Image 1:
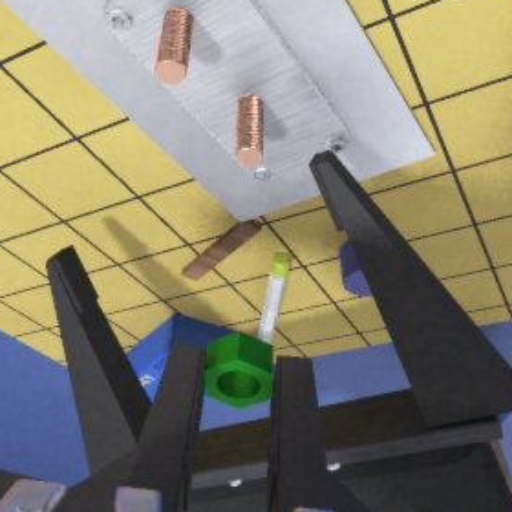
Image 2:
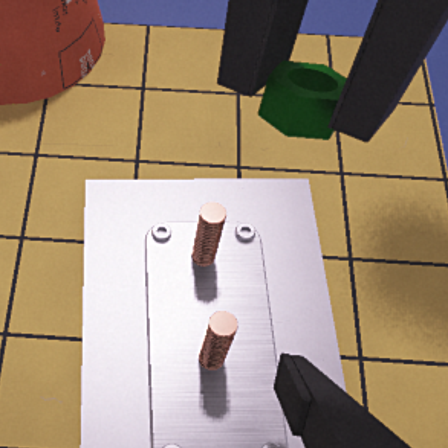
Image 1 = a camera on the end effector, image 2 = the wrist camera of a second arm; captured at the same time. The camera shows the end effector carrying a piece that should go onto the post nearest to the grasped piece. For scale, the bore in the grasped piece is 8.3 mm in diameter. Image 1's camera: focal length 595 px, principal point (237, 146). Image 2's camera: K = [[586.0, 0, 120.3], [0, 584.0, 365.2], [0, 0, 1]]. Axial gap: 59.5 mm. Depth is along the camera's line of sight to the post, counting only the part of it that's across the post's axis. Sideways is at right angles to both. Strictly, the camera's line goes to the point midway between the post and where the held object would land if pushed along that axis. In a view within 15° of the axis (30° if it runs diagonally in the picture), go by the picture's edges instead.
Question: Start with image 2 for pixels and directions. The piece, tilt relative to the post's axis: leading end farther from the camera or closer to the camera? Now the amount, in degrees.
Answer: 17° closer
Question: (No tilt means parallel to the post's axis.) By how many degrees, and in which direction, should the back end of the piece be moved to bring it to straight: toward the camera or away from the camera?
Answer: 17°, toward the camera
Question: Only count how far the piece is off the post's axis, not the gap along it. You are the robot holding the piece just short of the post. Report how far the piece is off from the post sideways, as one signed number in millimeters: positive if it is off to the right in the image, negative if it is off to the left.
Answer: +1 mm
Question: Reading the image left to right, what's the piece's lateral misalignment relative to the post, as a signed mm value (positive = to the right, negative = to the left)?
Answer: +1 mm
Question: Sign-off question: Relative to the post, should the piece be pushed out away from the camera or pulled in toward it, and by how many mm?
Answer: In toward the camera, 9 mm
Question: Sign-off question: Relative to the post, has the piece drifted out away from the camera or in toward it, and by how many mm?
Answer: Out away from the camera, 9 mm
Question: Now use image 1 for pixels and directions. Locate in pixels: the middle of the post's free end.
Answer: (249, 157)
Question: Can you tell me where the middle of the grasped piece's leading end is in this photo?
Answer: (241, 355)
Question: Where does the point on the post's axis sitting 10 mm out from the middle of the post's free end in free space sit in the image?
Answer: (248, 186)
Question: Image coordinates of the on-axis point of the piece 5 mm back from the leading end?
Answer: (239, 376)
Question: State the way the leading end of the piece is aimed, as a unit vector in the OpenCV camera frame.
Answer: [0.08, -0.52, 0.85]
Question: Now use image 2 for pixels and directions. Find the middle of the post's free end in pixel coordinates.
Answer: (223, 323)
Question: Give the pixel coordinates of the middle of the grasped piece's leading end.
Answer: (298, 119)
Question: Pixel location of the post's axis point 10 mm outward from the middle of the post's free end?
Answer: (230, 303)
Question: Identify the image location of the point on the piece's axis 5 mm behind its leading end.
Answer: (308, 90)
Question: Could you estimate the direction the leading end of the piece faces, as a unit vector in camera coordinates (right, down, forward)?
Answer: [-0.10, 0.63, 0.77]
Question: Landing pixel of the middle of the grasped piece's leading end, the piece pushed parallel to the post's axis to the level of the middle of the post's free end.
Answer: (235, 297)
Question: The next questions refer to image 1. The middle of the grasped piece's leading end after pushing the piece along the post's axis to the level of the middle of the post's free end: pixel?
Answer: (245, 136)
